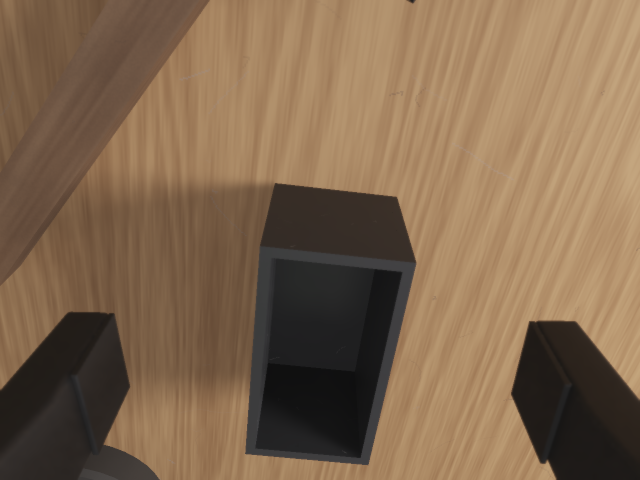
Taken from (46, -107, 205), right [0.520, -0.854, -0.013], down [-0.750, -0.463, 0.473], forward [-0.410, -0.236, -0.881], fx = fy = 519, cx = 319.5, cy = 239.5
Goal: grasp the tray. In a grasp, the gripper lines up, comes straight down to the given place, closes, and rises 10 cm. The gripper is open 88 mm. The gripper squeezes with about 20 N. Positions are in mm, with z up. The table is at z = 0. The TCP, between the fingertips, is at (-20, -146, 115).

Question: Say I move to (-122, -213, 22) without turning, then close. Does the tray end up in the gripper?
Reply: No.

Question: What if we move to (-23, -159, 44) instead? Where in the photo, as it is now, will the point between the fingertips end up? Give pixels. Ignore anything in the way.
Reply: (352, 239)
